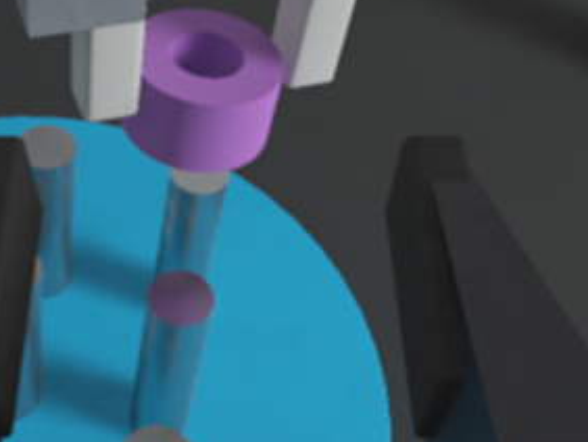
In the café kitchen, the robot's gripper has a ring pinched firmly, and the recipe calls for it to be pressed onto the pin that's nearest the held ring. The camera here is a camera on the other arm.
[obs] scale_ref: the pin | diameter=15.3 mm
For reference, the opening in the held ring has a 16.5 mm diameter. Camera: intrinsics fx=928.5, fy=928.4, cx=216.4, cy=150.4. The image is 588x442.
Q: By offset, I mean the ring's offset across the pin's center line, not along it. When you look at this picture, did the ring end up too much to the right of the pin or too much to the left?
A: left
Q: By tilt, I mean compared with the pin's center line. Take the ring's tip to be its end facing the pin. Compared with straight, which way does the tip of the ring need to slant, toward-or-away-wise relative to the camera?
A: Away from the camera
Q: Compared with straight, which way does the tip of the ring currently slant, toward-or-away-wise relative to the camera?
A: Toward the camera
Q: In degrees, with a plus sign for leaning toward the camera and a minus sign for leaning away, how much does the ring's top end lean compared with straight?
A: -3°
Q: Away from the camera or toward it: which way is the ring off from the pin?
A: toward
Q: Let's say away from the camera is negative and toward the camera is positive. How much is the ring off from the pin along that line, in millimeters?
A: +8.8 mm
